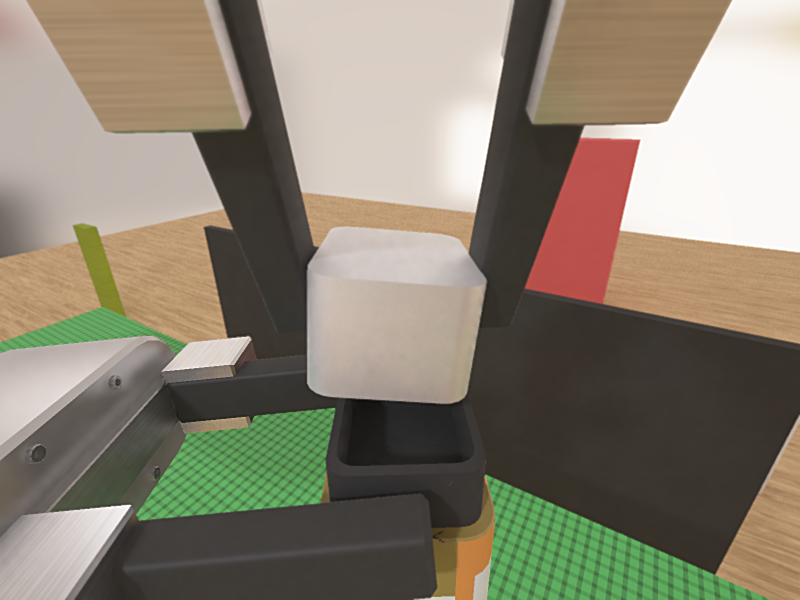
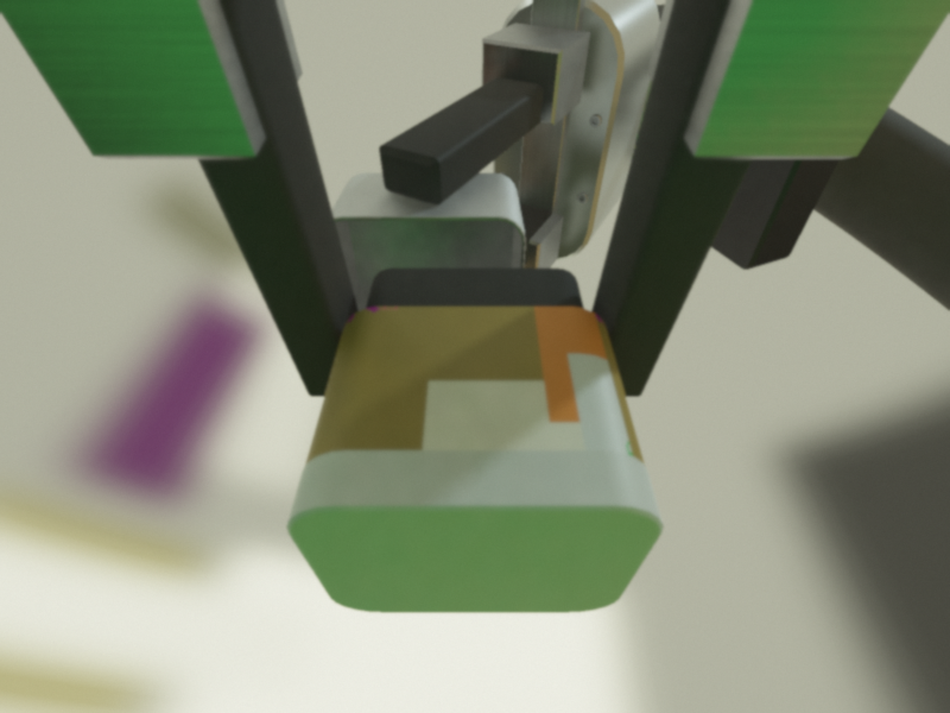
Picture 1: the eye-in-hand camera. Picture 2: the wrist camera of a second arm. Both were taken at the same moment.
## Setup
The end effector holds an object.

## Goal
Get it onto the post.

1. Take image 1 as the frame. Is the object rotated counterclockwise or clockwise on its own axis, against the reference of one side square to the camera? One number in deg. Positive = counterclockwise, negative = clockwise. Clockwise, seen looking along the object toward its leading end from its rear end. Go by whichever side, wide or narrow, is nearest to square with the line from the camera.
2
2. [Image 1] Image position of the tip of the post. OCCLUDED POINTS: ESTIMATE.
x=403, y=406
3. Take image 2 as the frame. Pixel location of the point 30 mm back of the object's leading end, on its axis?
x=432, y=243
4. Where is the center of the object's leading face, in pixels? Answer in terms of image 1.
x=388, y=348
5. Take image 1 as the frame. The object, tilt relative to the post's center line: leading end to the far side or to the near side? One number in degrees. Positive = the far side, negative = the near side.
0
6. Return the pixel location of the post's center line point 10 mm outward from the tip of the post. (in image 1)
x=403, y=379
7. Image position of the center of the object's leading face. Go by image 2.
x=426, y=289
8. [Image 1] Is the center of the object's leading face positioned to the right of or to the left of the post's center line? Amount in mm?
left, 4.5 mm
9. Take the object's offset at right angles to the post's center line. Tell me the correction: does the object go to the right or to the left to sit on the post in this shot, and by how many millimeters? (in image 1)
To the right, 4.5 millimeters
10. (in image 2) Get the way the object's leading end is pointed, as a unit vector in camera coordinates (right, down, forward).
[0.00, 0.64, -0.77]
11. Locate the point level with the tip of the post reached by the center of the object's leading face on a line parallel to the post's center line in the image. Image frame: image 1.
x=389, y=381
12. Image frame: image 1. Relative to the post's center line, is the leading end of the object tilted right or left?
left
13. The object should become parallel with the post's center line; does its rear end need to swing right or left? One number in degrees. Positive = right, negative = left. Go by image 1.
-6
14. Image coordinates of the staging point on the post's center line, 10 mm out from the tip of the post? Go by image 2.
x=474, y=306
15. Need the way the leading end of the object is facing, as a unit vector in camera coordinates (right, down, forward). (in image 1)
[-0.09, 0.92, 0.37]
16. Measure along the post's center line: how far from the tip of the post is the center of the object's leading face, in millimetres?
12.6 mm
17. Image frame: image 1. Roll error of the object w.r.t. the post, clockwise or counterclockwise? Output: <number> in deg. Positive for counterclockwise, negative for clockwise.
0
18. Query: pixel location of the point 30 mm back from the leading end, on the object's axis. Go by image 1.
x=395, y=262
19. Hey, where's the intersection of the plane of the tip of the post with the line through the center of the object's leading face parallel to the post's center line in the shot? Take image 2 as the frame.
x=422, y=317
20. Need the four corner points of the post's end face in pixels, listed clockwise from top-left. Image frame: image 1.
x=344, y=363, x=457, y=360, x=491, y=471, x=321, y=477
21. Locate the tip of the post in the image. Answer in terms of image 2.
x=474, y=329
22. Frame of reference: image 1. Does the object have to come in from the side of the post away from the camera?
Yes
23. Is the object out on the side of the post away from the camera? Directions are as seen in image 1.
Yes
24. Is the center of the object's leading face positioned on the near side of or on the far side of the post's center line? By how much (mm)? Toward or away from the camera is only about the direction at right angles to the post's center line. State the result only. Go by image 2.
near side, 3.3 mm
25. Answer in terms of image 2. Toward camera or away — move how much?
3.3 mm away from the camera.
